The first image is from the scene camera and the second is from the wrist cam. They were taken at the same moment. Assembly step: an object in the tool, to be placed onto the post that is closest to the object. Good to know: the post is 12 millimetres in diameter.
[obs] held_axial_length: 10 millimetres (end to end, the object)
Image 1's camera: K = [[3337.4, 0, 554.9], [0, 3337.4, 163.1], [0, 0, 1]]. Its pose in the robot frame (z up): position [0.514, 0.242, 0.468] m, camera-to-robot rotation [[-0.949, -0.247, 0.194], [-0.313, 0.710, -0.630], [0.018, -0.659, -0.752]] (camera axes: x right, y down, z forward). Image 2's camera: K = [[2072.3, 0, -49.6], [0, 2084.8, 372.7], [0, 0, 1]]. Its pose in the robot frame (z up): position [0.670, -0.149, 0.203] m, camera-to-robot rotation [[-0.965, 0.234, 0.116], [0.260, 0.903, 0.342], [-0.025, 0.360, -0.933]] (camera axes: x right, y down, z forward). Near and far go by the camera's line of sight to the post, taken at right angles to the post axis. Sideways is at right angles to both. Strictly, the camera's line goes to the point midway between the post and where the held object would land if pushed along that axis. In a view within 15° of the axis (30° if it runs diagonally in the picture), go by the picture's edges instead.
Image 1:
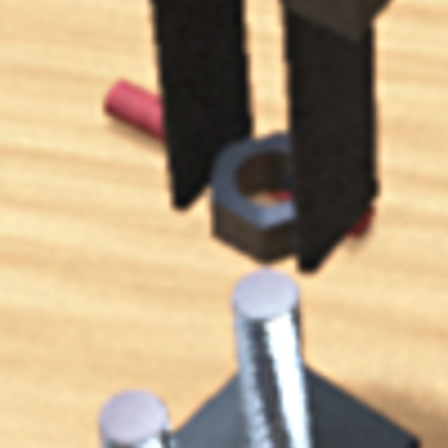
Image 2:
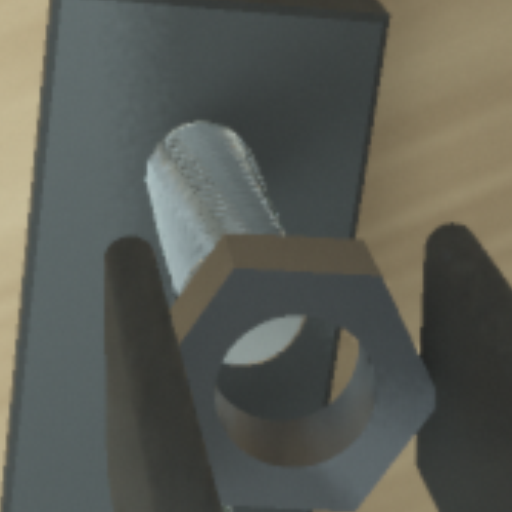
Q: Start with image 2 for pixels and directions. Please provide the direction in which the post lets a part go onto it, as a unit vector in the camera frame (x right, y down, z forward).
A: [0.02, -0.36, 0.93]
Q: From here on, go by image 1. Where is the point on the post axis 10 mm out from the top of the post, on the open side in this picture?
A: (262, 256)
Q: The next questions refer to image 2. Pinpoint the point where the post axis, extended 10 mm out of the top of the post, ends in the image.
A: (256, 345)
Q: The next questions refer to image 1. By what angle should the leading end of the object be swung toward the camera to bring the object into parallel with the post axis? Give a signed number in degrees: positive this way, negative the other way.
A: -2
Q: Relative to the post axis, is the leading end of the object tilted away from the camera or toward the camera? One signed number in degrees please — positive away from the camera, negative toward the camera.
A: -2
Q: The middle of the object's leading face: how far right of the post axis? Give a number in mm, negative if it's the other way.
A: 2.5
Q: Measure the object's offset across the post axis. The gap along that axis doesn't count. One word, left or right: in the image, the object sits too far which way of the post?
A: right
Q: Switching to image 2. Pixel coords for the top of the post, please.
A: (243, 306)
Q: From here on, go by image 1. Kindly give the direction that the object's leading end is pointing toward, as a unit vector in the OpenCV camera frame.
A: [-0.01, 0.69, 0.73]
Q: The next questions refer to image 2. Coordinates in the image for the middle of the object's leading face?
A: (282, 349)
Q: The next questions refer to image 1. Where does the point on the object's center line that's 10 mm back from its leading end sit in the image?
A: (271, 178)
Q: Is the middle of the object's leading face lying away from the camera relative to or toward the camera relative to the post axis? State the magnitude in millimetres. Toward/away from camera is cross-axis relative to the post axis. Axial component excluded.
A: Away, 1.3 mm
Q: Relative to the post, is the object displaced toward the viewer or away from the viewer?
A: Away from the viewer
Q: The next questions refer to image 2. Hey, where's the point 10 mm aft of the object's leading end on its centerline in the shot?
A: (295, 391)
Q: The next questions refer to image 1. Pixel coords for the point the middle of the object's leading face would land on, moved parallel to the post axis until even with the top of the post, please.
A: (279, 287)
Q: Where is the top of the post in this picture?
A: (265, 293)
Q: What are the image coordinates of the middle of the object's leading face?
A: (274, 219)
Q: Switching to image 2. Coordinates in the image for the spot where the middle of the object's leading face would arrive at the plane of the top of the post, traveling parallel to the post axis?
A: (257, 279)
